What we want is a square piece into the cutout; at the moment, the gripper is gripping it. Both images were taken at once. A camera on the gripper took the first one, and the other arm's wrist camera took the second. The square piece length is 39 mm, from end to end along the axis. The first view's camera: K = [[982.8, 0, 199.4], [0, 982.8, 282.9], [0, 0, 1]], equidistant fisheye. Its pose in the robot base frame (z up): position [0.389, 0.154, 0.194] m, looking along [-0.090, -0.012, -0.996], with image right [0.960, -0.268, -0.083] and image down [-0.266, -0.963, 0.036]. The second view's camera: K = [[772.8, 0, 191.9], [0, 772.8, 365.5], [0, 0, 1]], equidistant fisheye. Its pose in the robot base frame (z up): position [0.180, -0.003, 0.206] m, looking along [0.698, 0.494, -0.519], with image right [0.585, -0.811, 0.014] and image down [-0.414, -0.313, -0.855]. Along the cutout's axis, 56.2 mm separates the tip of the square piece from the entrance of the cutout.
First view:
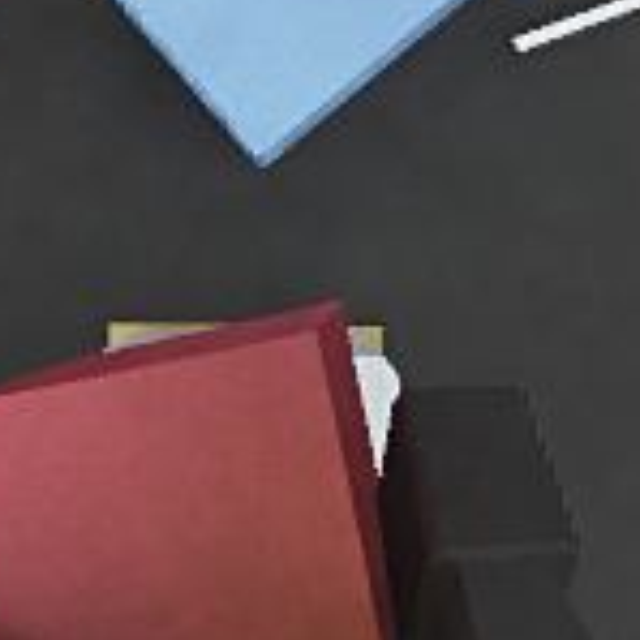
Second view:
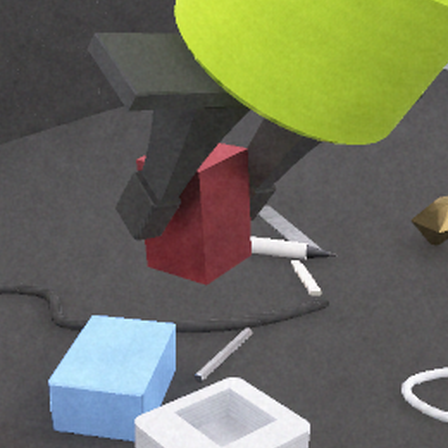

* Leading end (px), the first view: (241, 454)
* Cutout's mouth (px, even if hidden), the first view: (259, 478)
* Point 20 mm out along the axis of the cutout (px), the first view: (256, 512)
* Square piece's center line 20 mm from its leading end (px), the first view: (205, 505)
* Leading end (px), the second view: (199, 260)
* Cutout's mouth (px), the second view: (225, 416)
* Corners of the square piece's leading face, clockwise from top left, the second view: (147, 266), (193, 239), (251, 255), (206, 285)
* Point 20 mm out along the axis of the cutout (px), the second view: (227, 369)
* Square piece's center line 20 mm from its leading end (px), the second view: (196, 207)
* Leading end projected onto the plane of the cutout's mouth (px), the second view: (197, 397)
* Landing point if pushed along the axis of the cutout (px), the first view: (256, 379)
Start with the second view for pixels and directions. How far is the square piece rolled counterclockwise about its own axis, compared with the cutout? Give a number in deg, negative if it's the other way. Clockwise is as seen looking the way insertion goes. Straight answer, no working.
13
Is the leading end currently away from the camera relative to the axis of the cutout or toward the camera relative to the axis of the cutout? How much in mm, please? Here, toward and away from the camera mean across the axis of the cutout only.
12 mm away
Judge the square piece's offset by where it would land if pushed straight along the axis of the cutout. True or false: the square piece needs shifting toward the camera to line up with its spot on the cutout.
True
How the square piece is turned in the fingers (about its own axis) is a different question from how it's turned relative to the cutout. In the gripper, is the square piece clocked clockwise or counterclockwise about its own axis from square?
Counterclockwise
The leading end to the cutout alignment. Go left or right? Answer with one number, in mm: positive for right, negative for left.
11
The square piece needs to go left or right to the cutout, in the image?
Right
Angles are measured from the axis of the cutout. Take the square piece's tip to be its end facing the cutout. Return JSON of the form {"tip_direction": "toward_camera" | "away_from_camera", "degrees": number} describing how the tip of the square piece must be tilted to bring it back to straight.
{"tip_direction": "toward_camera", "degrees": 3}
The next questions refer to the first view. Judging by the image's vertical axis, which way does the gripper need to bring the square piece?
Down
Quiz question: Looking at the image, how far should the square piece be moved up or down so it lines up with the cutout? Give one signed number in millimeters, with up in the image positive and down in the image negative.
-16 mm
